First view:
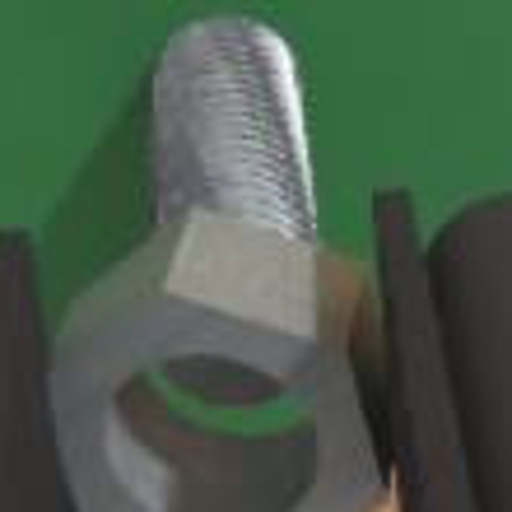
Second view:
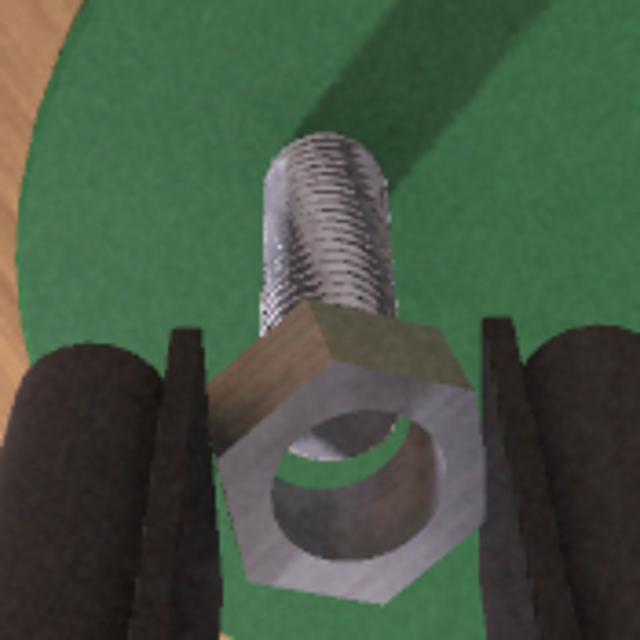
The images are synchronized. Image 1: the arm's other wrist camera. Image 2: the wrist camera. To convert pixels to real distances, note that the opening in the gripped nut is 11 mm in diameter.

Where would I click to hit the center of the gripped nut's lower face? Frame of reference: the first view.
x=238, y=351
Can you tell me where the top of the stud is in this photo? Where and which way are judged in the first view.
x=238, y=337
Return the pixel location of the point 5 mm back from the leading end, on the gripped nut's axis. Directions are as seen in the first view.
x=222, y=405
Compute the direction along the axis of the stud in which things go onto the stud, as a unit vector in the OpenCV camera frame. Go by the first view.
[-0.03, -0.47, 0.88]
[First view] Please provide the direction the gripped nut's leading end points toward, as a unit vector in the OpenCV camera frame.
[0.16, -0.51, 0.85]
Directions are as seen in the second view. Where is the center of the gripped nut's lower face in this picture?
x=331, y=417
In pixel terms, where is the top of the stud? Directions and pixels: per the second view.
x=331, y=402
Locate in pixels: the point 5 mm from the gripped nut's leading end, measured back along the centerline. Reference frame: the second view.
x=347, y=457
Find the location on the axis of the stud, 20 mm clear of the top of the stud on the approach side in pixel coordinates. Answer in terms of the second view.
x=335, y=593
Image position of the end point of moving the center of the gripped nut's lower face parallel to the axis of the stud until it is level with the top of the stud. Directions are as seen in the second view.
x=331, y=404
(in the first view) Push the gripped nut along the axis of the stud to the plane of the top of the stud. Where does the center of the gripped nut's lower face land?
x=238, y=335
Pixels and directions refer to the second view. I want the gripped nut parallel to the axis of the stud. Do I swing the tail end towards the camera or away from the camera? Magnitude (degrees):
Away, 2°
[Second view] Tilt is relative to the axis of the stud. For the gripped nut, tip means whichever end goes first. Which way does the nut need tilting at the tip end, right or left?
Right
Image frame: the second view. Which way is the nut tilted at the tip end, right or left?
Left
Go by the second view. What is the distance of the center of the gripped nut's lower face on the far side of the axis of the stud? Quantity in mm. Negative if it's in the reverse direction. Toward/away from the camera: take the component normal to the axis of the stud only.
0
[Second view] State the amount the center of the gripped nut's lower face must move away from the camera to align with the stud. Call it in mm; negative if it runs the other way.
0
